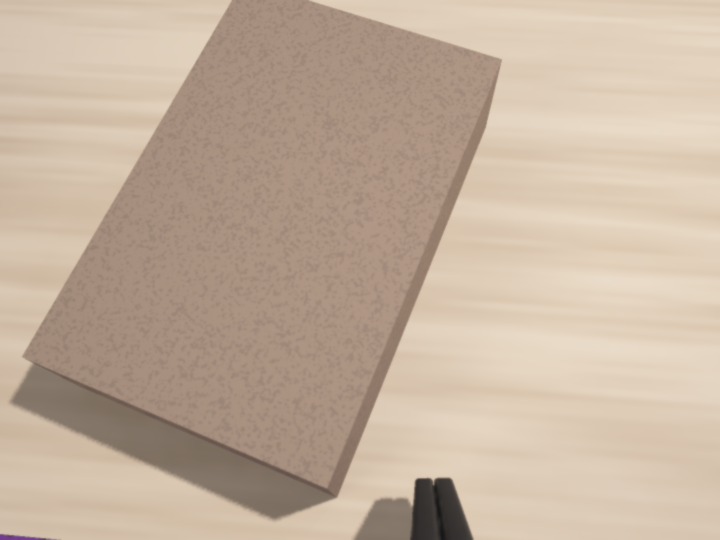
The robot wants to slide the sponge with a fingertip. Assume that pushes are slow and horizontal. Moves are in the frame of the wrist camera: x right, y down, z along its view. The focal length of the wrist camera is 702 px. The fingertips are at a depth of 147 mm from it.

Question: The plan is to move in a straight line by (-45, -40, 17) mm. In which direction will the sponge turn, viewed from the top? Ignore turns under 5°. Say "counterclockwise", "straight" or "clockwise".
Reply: clockwise

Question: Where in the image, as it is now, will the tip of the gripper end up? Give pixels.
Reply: (232, 299)

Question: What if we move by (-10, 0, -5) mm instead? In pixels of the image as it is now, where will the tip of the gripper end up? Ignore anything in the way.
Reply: (388, 503)
